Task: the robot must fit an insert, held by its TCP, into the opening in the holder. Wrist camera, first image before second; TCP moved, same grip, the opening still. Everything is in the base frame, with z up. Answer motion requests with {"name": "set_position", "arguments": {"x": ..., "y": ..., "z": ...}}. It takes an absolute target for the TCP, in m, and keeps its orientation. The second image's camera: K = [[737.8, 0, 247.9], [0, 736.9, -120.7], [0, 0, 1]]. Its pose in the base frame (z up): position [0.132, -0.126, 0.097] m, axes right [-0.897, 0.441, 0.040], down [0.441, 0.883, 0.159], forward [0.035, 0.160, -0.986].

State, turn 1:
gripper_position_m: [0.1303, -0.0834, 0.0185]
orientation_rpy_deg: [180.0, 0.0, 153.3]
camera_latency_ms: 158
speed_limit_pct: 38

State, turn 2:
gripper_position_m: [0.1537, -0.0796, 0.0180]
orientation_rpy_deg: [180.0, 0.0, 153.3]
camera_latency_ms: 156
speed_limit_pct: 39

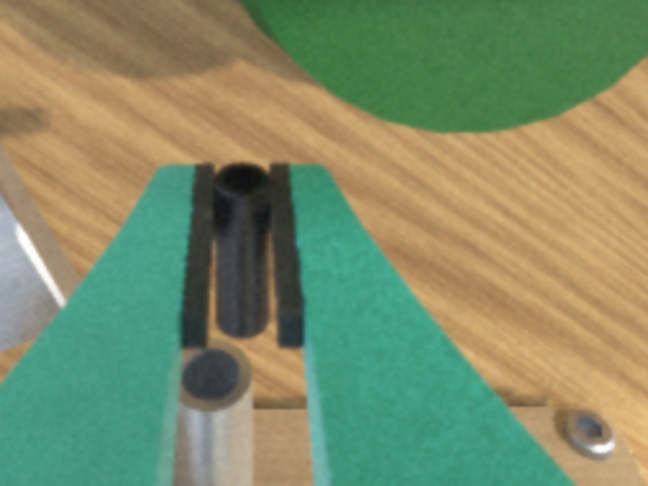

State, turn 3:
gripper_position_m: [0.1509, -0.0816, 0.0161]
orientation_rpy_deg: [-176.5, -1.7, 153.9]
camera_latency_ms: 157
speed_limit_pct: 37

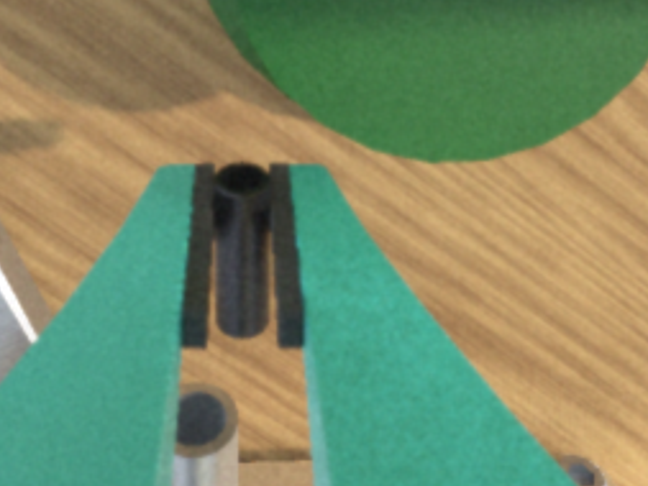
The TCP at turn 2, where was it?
[0.1537, -0.0796, 0.0180]
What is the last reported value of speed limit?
37%
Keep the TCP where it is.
{"name": "set_position", "arguments": {"x": 0.1509, "y": -0.0816, "z": 0.0161}}
